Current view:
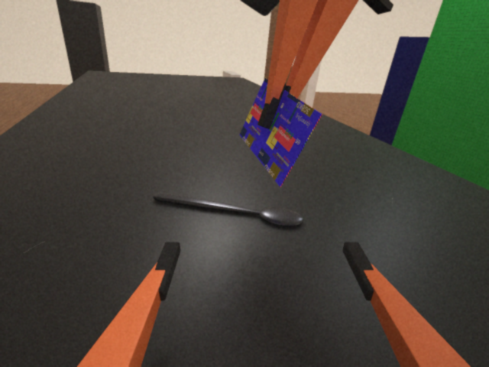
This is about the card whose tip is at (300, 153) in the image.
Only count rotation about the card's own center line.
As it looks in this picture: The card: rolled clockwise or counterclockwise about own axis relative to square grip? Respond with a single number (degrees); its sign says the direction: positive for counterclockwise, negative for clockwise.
3
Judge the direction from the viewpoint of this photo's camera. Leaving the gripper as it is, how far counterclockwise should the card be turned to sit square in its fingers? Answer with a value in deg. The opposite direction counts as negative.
-3
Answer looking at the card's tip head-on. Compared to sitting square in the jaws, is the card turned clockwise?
No
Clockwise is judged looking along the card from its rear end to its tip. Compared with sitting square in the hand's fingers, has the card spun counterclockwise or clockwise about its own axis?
Clockwise
